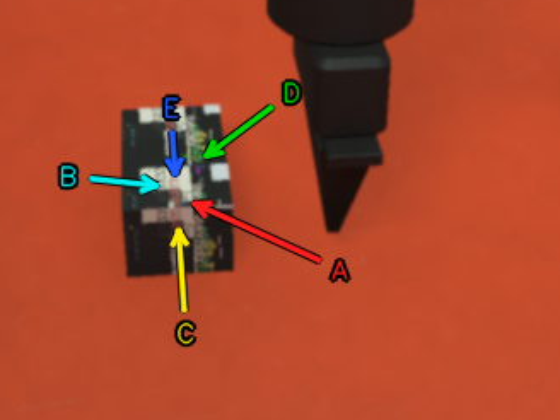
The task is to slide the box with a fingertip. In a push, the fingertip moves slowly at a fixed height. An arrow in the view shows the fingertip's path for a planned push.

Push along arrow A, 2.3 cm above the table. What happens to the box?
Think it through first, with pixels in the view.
The push goes from (318, 260) to (195, 203).
In the view, it goes mostly left.
The center of mass is at (175, 186). Projected to the push's height, it's at (175, 180).
The push's line passes below the center of mass.
Pushing left, below the center of mass, turns it clockwise.
Answer: It slides, and turns clockwise by about 15° (seen from above).
